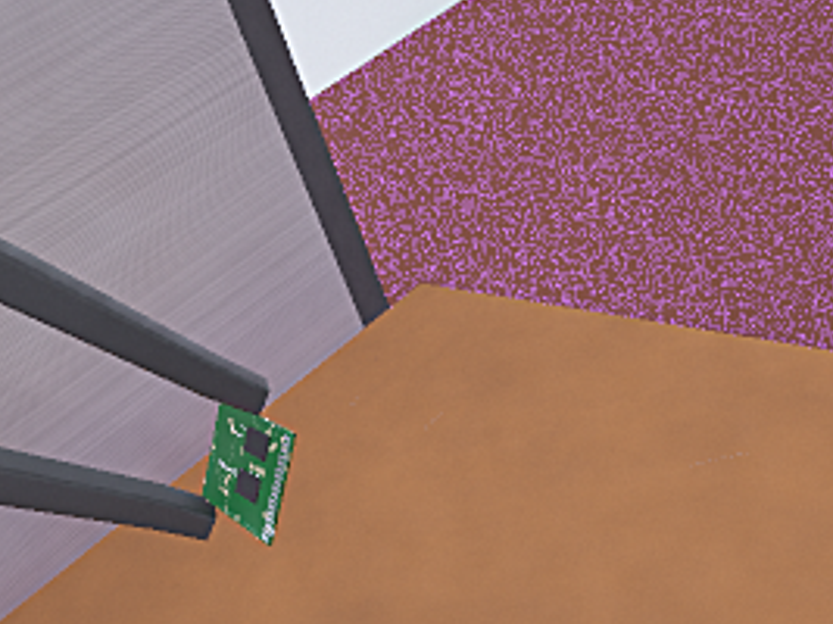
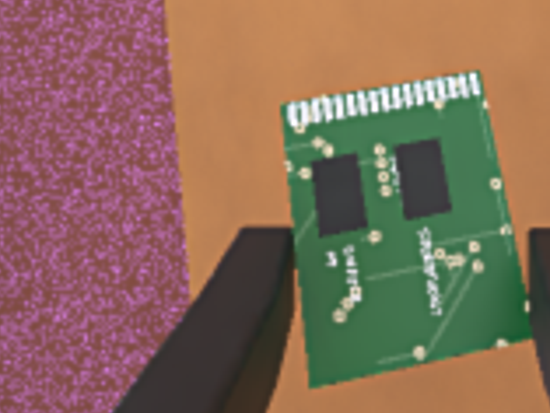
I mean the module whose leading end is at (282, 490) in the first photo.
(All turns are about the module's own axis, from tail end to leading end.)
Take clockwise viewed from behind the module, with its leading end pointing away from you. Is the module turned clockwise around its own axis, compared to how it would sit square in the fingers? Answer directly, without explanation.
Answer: Yes
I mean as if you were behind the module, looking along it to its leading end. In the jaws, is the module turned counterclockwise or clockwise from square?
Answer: Clockwise
